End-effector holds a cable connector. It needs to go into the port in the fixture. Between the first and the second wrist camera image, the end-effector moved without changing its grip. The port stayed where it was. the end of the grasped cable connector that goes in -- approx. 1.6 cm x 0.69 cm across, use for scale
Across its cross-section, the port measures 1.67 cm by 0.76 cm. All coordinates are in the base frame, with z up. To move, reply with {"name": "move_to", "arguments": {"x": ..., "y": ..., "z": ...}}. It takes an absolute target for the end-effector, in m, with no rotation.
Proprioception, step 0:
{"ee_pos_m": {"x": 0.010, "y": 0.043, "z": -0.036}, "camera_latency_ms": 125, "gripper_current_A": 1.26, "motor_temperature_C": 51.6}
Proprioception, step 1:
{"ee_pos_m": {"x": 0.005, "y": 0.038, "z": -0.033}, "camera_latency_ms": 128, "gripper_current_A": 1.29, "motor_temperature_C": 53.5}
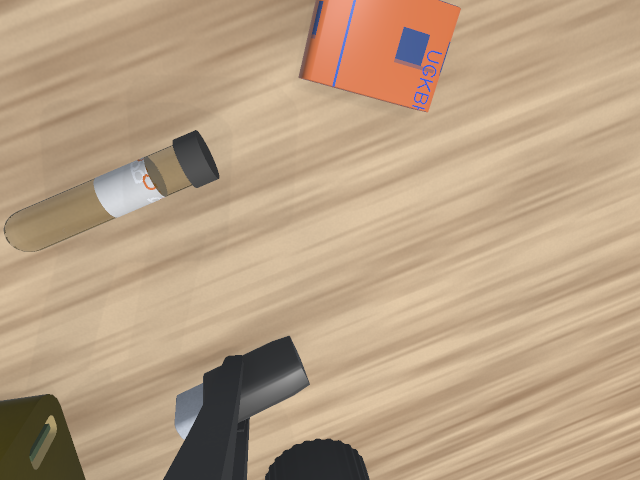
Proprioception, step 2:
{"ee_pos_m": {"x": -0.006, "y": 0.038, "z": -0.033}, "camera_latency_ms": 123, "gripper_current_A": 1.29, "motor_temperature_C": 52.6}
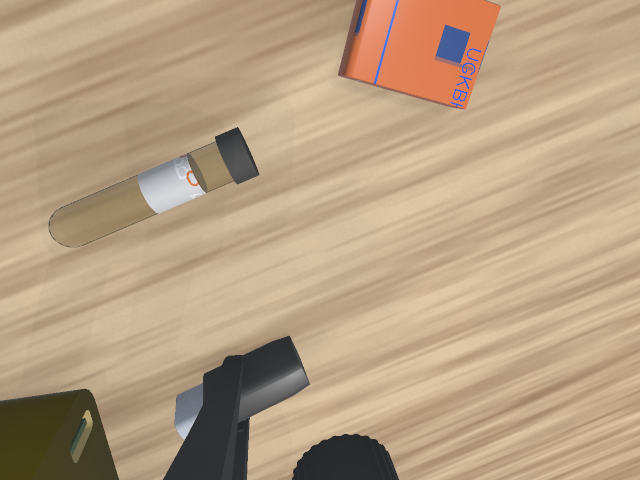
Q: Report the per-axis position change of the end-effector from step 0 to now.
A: {"x": -0.016, "y": -0.005, "z": 0.003}
